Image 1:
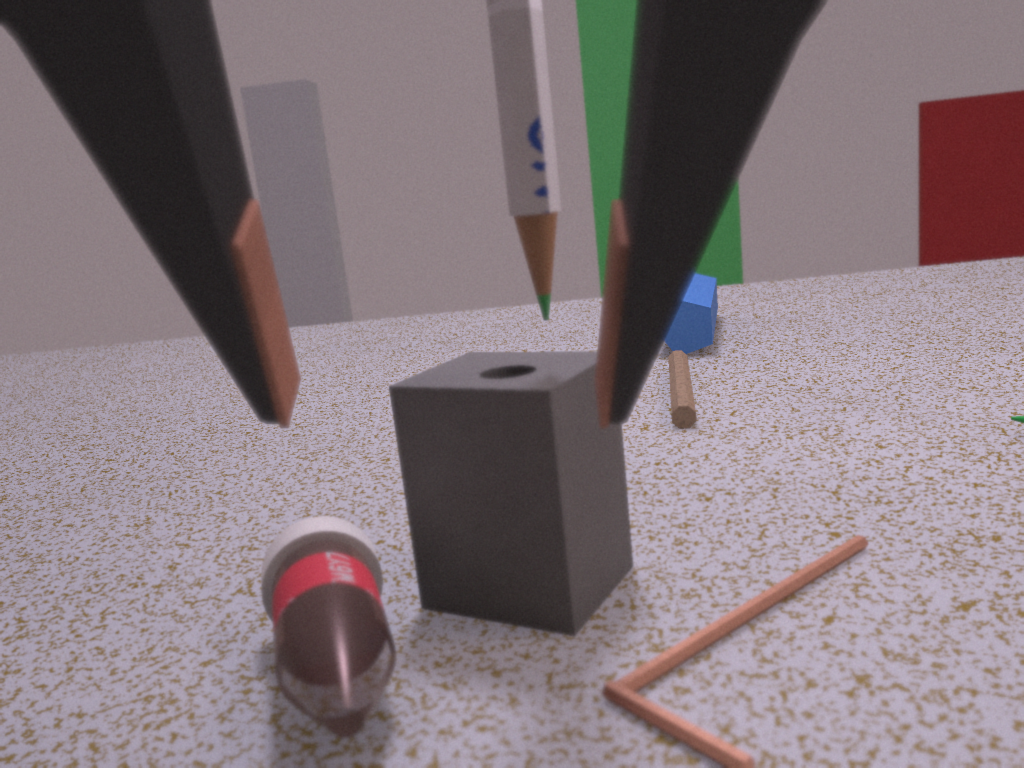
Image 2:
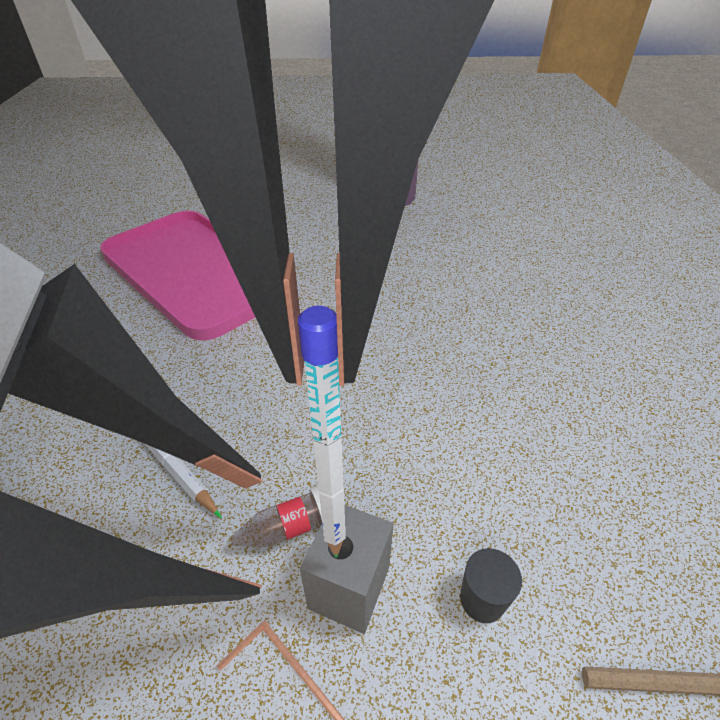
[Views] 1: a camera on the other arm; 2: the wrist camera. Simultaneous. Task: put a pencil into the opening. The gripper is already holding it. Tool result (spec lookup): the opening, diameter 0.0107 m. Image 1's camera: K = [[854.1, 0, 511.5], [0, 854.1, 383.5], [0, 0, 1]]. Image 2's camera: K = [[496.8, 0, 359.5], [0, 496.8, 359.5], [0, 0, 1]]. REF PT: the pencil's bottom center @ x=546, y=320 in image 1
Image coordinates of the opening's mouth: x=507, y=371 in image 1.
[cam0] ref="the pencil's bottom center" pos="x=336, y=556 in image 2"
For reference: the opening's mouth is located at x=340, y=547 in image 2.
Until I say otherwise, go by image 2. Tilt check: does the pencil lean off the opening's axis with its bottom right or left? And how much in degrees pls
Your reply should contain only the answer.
0.0°

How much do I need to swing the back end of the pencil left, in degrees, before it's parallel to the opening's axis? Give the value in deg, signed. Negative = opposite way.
0.0

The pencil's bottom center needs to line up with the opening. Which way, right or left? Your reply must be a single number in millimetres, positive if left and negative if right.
-2.1

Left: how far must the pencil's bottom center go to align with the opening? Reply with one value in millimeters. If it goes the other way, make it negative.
-2.1

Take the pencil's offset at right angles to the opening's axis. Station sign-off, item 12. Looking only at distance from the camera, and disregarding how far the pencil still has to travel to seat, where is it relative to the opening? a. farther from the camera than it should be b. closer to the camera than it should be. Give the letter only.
b

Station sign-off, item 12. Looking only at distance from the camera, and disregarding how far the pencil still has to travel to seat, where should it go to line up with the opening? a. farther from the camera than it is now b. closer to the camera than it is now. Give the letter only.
a
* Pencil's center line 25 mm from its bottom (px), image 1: x=531, y=177
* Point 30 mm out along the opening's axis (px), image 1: x=489, y=207
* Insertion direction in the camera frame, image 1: [0.11, 0.97, 0.23]
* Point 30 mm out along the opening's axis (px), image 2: x=338, y=511
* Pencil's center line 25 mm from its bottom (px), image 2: x=333, y=525
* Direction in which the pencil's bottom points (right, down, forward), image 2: [0.00, 0.72, 0.70]
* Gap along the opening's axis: 9.2 mm
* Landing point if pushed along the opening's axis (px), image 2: x=336, y=566
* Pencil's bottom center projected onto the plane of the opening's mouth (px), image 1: x=551, y=369

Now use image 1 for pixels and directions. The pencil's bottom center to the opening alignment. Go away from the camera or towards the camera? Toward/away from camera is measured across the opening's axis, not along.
Away

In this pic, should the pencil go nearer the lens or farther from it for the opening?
Farther
